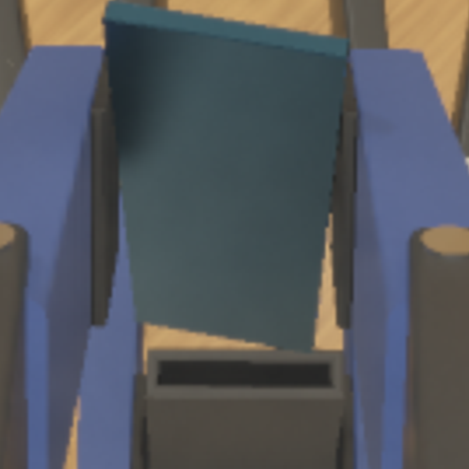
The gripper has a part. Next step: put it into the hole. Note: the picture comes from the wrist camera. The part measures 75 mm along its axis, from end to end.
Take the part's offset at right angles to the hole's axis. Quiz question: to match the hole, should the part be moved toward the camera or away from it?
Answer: Away from it
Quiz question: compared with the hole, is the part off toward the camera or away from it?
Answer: Toward it
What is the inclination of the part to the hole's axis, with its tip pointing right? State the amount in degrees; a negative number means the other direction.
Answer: 0
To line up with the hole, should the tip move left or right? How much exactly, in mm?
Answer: Right, 2.7 mm
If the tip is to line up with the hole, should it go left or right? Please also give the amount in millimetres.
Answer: Right, 2.7 mm
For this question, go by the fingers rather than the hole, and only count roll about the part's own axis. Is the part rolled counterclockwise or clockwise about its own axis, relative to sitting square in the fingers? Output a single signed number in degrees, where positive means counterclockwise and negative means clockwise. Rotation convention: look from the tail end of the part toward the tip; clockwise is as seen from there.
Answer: -10
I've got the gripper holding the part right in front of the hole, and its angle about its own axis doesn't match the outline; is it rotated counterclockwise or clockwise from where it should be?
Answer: It's rotated 10° clockwise from where it should be.
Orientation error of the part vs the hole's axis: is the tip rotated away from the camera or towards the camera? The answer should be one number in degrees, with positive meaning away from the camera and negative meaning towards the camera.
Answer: 1
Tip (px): (225, 330)
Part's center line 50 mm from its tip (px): (225, 152)
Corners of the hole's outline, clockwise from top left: (158, 359), (331, 360), (331, 385), (157, 383)
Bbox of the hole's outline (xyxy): [157, 359, 331, 385]
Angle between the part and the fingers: 51 deg
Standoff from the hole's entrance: 22.2 mm
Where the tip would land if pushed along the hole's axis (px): (225, 391)
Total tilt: 1 deg
